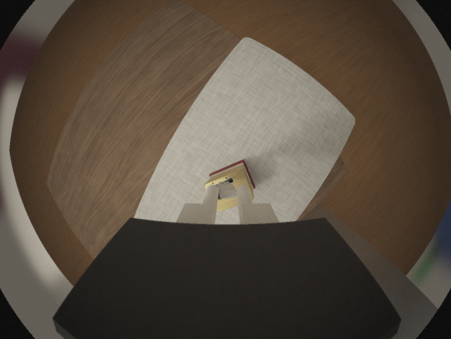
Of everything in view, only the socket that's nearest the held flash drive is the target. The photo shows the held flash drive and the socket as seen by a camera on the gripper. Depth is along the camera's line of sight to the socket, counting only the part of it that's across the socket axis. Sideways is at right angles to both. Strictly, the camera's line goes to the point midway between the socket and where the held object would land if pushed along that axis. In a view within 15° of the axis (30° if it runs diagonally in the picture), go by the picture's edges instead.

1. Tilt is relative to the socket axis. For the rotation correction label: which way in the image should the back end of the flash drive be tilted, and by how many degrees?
Left, 14°
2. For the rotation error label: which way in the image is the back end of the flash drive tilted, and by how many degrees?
Right, 14°
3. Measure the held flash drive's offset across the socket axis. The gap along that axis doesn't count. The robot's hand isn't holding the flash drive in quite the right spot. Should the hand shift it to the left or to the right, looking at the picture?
It should shift it to the right.
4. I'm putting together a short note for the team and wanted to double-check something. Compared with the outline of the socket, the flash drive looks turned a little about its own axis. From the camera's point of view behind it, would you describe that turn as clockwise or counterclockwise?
Clockwise
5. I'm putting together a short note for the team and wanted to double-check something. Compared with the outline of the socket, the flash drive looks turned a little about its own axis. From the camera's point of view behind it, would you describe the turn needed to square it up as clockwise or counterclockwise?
Counterclockwise
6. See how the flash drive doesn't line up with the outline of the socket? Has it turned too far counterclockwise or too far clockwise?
clockwise
